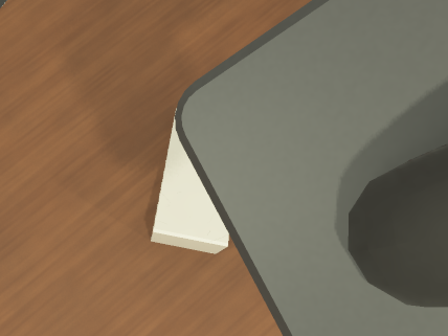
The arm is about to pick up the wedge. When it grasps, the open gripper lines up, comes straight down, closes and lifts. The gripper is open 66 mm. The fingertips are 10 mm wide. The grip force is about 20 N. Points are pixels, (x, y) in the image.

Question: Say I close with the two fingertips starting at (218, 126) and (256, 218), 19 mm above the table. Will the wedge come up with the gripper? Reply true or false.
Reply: false
